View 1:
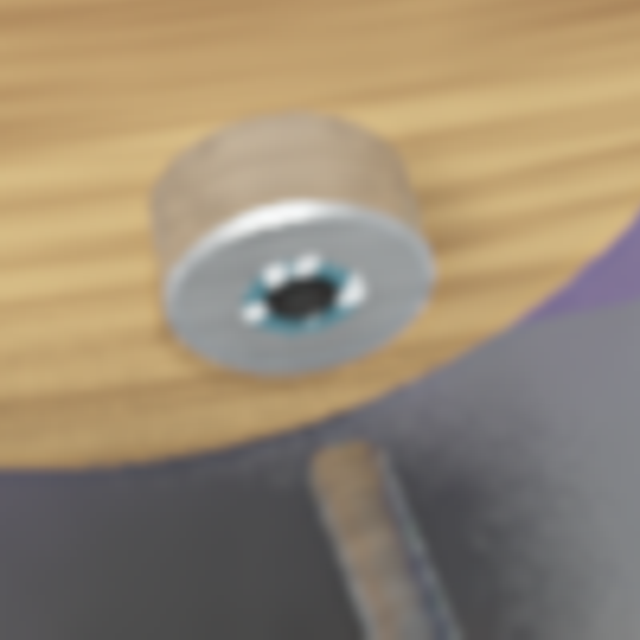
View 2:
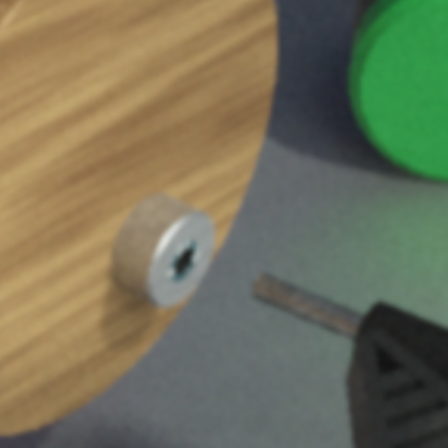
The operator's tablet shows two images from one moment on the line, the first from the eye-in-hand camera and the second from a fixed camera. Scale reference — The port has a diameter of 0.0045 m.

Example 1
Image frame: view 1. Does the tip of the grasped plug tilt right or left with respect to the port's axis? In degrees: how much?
Left, 6°
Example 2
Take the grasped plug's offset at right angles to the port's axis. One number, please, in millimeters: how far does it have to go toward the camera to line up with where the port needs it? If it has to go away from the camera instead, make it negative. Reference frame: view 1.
-2.1 mm
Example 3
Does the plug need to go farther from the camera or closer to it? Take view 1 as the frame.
Farther from the camera, by 2.1 mm.
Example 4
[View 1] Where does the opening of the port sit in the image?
(301, 297)
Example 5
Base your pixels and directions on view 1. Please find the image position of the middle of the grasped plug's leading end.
(342, 457)
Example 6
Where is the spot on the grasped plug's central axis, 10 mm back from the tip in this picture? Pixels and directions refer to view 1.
(403, 610)
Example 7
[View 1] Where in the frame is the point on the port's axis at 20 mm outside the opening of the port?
(371, 591)
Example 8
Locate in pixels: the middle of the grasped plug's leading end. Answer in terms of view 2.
(257, 284)
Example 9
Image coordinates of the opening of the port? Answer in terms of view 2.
(183, 261)
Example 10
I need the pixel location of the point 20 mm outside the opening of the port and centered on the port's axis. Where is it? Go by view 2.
(296, 318)
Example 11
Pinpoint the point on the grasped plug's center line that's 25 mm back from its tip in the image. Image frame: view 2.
(414, 351)
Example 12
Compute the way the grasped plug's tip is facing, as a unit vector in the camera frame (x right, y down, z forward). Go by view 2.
[-0.78, -0.35, 0.51]
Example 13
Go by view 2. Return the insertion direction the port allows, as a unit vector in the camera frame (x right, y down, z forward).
[-0.71, -0.39, 0.58]
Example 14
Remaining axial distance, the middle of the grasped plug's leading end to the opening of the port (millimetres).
12.8 mm
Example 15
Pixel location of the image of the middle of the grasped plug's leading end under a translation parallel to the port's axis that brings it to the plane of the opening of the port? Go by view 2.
(185, 248)
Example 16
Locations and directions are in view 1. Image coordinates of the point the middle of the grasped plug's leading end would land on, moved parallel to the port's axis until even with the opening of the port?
(300, 273)
